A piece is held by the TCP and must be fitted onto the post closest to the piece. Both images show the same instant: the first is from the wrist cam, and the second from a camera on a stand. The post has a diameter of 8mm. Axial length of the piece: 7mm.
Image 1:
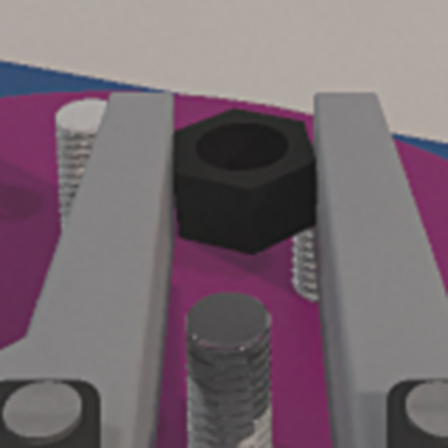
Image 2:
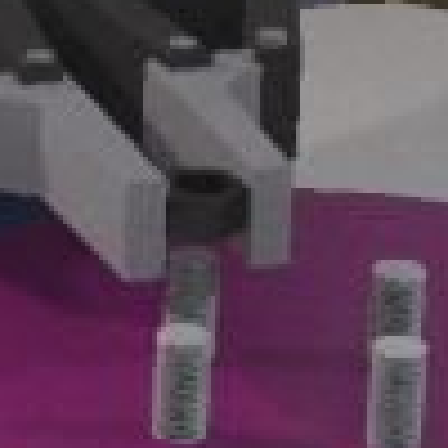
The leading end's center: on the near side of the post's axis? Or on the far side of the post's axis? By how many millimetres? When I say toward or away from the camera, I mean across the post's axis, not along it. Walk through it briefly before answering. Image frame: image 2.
Image 2: leading end at x=197, y=226, post at x=193, y=256
Image 1: leading end at x=244, y=211, post at x=227, y=317
Let g be the gap along the axis, d the offset away from image 2's camera, and s the offset to the right in image 2
s ≈ 0.5 mm
In image 2 it looks 4.5 mm out along the axis: 0.92 g + 0.38 d = 4.5
In image 1 it looks 9.1 mm out along the axis: 0.8 g - 0.55 d + 0.23 s = 9.1
Solving: g = 7.3 mm, d = -5.8 mm
Answer: near side, 5.8 mm
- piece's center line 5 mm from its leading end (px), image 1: x=242, y=163
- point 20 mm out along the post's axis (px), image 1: x=224, y=117
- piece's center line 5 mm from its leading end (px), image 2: x=200, y=194
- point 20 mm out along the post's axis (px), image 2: x=199, y=131
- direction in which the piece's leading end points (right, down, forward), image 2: [-0.04, 0.90, 0.43]
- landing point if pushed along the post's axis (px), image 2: x=195, y=271
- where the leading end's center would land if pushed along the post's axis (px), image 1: x=245, y=278
